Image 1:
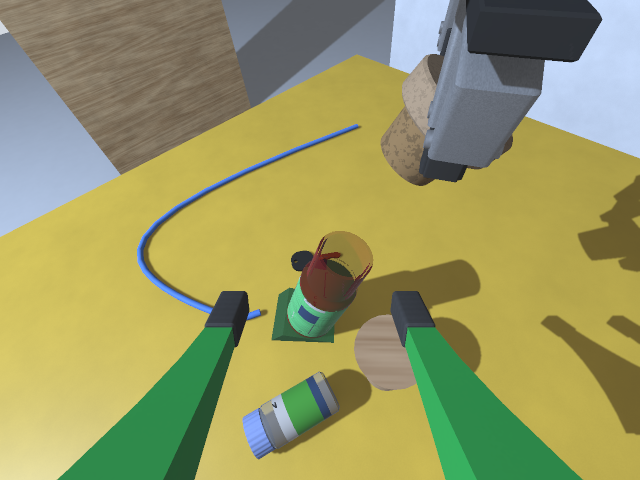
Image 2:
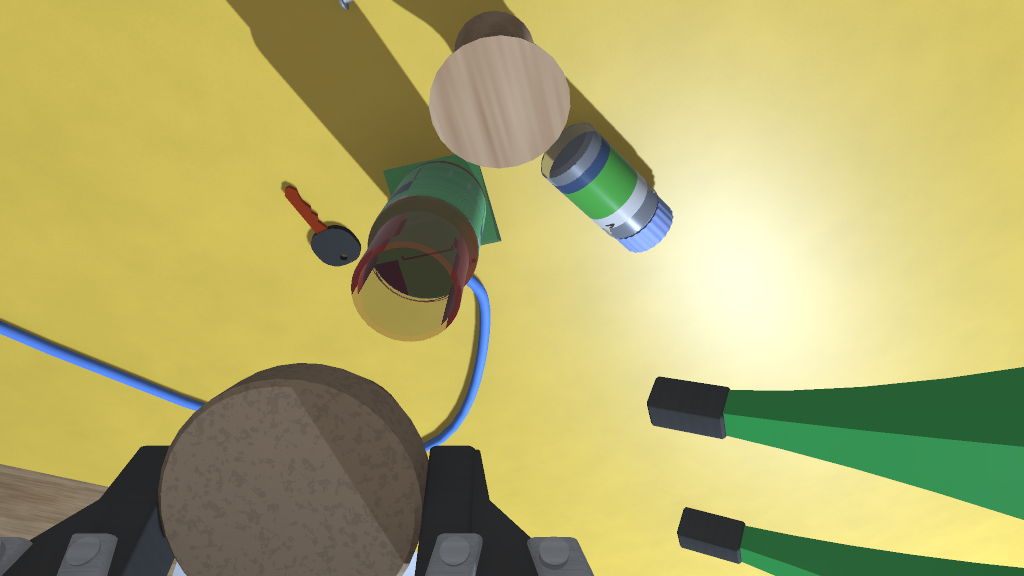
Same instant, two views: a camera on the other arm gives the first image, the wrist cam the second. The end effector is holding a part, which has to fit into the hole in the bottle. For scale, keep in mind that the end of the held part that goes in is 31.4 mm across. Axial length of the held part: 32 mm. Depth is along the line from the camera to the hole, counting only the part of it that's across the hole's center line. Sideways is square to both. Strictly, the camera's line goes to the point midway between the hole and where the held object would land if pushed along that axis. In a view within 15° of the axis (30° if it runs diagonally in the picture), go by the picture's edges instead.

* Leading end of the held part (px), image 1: [406, 158]
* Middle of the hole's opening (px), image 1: [346, 254]
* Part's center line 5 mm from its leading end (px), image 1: [415, 150]
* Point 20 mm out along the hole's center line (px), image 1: [356, 235]
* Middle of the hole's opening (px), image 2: [406, 293]
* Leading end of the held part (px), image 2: [344, 437]
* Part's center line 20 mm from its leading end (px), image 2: [312, 477]
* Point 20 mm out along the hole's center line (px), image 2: [395, 320]
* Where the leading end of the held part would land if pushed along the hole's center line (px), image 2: [405, 288]
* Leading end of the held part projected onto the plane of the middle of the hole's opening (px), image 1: [348, 254]
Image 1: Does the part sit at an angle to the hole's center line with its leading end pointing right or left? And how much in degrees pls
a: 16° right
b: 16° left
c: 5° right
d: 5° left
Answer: b
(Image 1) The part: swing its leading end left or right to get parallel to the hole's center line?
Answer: Right
